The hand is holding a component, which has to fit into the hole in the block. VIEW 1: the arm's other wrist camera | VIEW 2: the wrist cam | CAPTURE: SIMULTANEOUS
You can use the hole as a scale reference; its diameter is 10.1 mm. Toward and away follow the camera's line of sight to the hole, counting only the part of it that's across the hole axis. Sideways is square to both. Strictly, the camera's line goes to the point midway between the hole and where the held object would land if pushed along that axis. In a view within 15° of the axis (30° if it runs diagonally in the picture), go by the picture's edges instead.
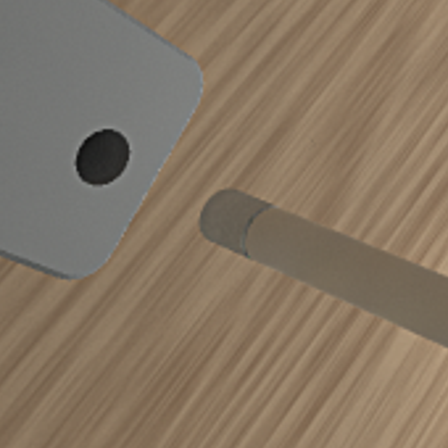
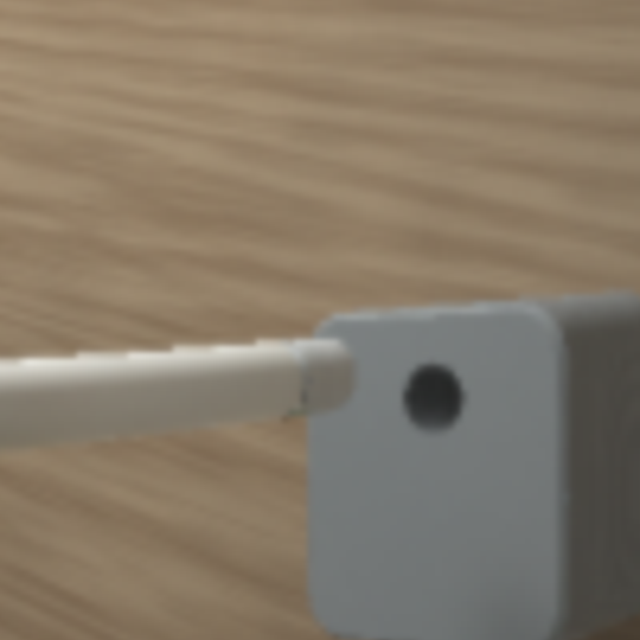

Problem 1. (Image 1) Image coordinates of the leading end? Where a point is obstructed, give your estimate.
(219, 213)
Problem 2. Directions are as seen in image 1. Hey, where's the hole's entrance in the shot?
(103, 157)
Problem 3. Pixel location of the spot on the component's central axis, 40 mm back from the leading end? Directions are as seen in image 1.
(394, 288)
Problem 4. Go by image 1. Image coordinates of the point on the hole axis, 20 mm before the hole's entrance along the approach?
(178, 183)
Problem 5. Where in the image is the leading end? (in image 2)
(330, 374)
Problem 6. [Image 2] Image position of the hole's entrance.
(433, 399)
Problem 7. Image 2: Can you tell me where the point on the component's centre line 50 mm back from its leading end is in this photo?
(56, 402)
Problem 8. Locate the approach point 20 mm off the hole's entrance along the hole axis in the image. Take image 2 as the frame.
(348, 412)
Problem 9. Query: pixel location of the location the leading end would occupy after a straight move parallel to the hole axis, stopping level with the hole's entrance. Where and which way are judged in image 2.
(442, 360)
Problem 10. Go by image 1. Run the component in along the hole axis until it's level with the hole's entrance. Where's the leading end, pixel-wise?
(121, 178)
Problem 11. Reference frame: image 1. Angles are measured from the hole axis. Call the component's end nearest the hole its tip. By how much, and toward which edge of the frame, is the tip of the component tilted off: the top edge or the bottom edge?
3° toward the top edge
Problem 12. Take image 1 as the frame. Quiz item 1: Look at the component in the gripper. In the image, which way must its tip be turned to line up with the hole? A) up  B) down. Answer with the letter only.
B
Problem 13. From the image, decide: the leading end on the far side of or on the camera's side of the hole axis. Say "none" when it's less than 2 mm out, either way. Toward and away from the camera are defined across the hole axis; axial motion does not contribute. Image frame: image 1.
Far side
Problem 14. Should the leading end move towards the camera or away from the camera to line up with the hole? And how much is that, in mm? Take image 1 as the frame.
Towards, 5.2 mm
